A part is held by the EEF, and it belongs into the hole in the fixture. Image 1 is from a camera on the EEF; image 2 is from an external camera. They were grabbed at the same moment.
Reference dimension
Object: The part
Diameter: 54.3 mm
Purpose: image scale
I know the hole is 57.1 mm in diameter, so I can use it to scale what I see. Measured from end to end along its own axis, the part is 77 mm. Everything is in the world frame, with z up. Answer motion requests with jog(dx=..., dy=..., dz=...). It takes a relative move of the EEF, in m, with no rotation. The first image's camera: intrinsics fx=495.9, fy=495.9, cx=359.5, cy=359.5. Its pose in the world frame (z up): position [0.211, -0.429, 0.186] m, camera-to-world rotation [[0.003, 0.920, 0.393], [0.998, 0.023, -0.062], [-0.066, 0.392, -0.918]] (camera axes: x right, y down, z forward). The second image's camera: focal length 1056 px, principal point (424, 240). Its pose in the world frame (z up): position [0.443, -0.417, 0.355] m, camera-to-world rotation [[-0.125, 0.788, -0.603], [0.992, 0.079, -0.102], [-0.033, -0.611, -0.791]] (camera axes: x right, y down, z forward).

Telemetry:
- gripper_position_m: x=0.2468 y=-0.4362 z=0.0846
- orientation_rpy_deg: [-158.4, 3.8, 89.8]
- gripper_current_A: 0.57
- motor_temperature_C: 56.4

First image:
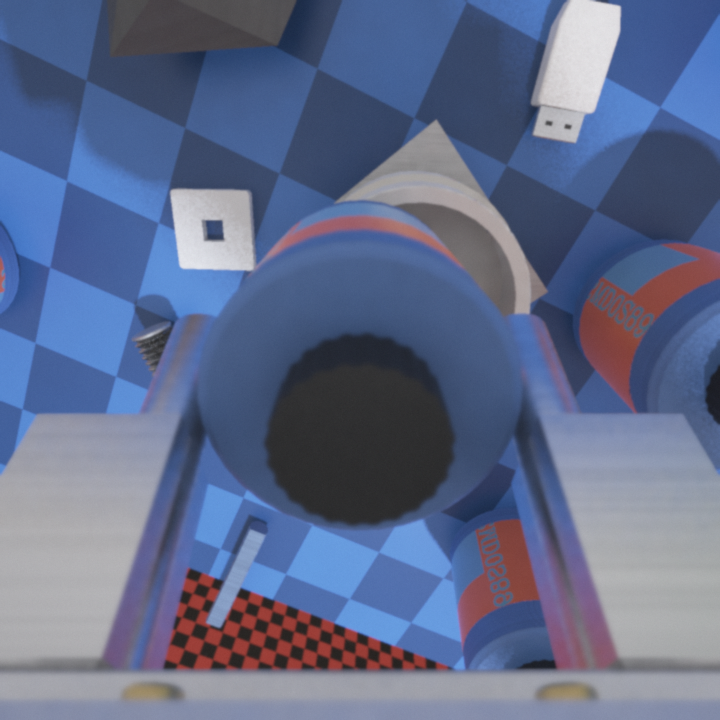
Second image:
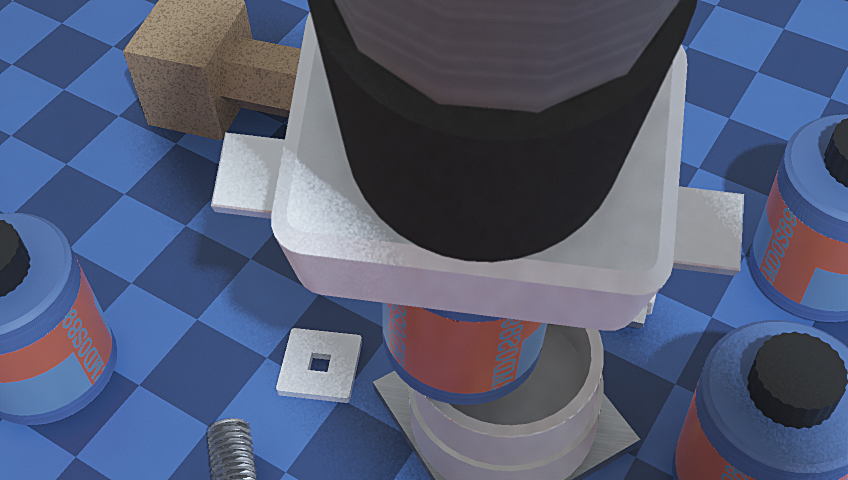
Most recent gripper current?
0.57 A
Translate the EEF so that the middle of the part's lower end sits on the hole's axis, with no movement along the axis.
jog(dx=0.0024, dy=0.0155, dz=0.0000)
